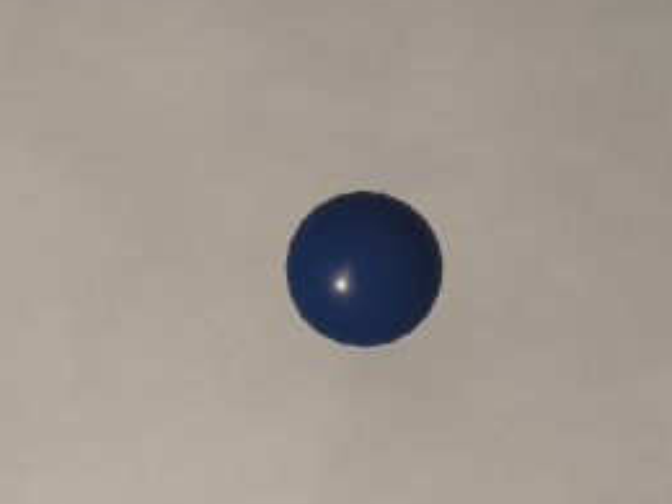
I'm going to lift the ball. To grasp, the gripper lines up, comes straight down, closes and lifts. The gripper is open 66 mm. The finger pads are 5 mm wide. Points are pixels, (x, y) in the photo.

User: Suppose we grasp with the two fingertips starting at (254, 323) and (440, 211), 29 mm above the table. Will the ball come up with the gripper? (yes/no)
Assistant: yes
